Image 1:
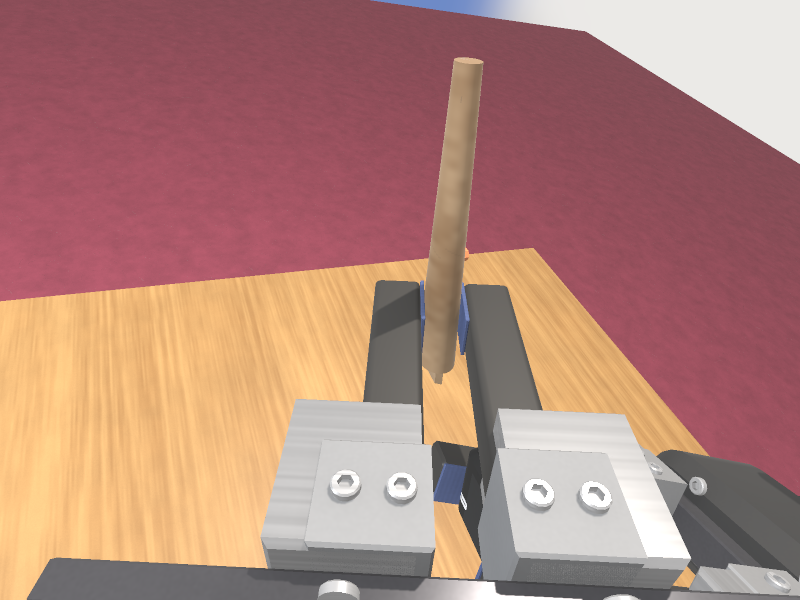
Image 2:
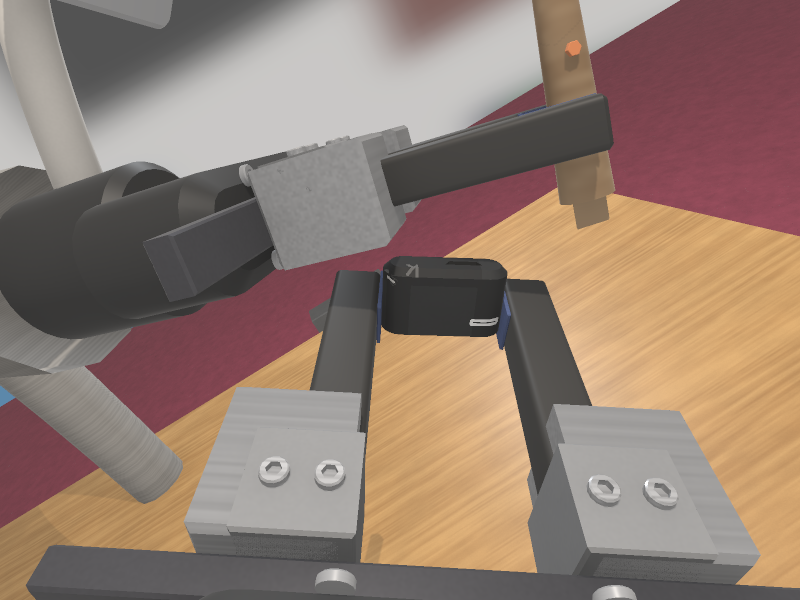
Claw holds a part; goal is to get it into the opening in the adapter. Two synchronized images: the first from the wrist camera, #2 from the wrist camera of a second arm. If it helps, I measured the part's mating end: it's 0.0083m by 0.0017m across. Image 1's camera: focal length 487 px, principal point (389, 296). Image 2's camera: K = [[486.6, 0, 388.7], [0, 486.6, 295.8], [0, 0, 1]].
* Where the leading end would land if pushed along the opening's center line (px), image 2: (584, 253)
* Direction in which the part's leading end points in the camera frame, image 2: [0.28, 0.91, 0.30]
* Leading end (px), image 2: (591, 224)
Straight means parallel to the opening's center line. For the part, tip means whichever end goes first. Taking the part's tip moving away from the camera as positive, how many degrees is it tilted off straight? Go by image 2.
-3°
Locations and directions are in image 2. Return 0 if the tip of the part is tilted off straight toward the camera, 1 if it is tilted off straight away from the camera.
0
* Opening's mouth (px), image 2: (463, 263)
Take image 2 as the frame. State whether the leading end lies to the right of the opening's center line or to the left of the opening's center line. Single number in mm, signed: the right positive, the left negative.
27
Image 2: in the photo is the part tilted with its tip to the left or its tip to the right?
right
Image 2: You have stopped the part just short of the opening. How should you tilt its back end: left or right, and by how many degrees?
Right, 21°
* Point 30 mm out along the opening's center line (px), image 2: (479, 129)
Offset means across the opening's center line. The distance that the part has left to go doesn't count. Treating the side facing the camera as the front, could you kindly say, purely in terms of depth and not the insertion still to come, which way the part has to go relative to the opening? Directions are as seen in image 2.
Toward the front
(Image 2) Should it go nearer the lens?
Yes
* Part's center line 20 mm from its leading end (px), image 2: (578, 141)
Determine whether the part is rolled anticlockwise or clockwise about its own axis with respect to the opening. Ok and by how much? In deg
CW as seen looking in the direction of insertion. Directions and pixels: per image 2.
8 degrees anticlockwise
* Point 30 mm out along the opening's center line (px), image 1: (525, 347)
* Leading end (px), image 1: (433, 375)
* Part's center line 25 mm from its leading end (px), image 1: (441, 304)
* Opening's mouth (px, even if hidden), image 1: (498, 467)
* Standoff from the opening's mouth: 8 mm
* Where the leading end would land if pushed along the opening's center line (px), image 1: (429, 399)
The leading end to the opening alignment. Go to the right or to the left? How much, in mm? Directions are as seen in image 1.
21 mm right
